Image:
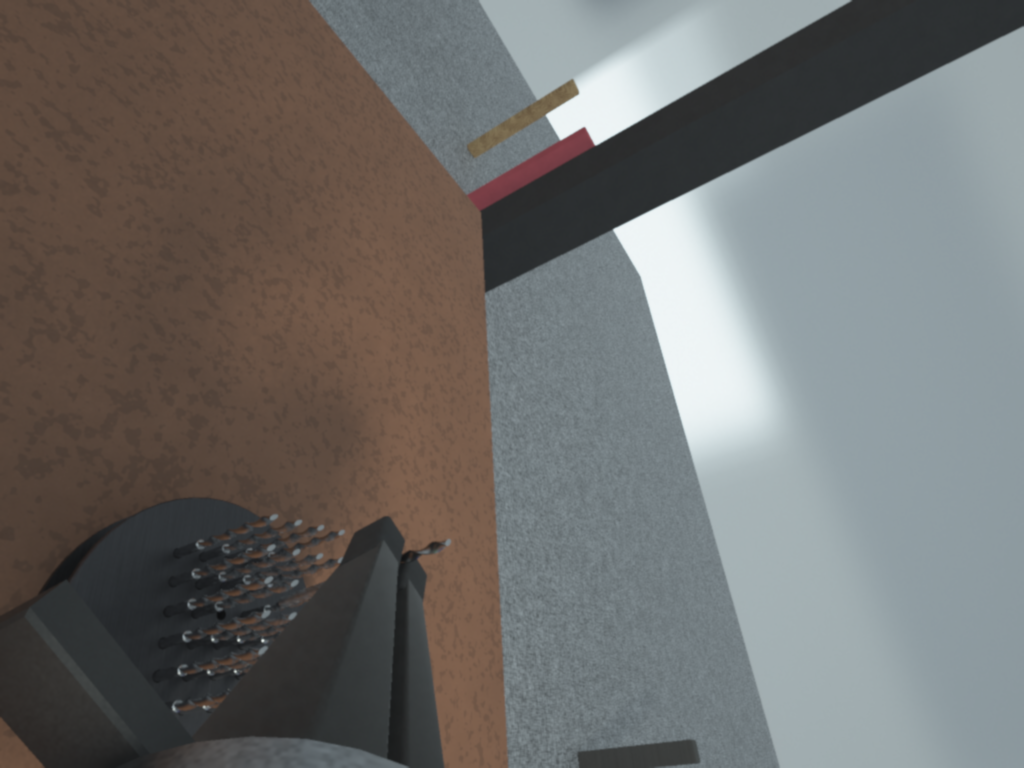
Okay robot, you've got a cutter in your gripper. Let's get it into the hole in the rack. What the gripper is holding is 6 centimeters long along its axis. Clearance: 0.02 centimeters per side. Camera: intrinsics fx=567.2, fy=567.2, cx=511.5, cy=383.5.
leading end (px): [282, 602]
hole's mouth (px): [221, 614]
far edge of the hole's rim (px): [225, 613]
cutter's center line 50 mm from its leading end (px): [417, 553]
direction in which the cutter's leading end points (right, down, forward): [-0.85, 0.39, 0.34]
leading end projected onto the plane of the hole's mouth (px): [200, 626]
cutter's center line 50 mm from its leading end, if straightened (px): [415, 564]
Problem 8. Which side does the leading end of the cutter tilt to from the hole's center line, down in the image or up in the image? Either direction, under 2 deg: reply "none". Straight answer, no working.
down
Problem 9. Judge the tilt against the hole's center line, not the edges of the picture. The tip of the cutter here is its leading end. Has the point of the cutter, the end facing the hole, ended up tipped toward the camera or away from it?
Toward the camera
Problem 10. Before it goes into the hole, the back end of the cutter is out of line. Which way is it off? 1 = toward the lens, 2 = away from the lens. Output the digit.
2
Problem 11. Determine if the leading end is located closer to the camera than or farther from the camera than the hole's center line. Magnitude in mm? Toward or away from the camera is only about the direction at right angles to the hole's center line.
closer, 7.7 mm
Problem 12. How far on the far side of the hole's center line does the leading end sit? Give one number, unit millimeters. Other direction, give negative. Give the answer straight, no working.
-7.7
